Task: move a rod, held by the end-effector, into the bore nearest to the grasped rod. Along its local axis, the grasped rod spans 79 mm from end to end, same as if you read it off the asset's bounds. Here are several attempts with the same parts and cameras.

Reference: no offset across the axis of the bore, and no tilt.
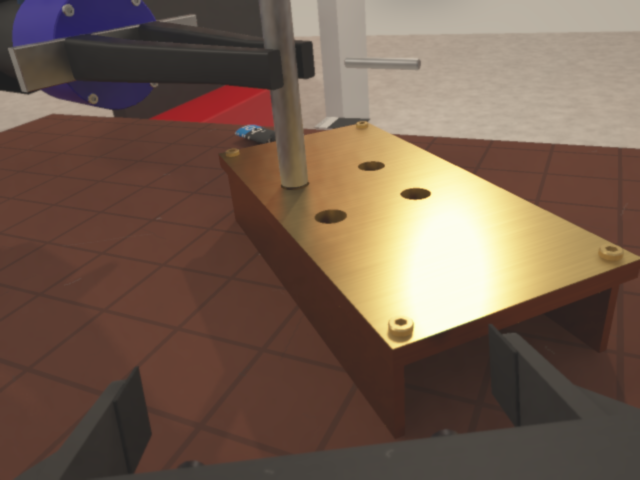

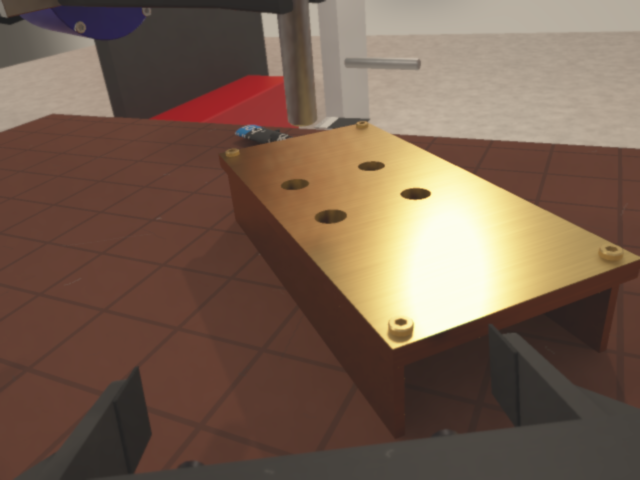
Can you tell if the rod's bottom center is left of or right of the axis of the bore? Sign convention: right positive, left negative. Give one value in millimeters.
5
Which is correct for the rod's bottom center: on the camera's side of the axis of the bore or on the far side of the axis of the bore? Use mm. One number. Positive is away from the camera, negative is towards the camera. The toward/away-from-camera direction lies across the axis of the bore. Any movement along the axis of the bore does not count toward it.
-5
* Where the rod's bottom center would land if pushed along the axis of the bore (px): [309, 187]

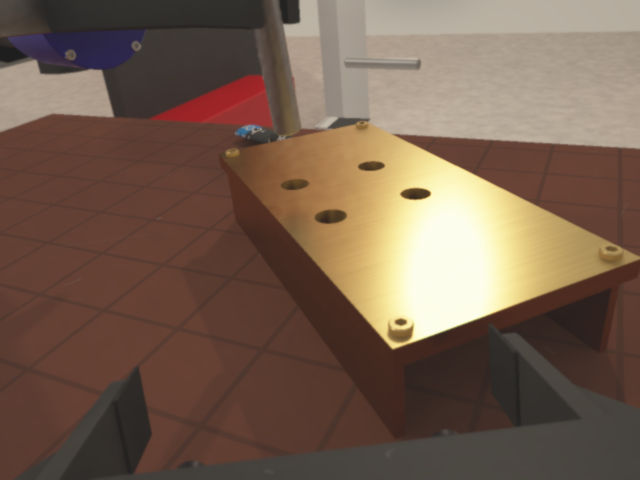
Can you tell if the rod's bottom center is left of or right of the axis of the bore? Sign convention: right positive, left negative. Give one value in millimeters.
0
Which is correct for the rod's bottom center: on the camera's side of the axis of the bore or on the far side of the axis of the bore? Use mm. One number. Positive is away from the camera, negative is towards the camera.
6
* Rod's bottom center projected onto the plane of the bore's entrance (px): [293, 178]
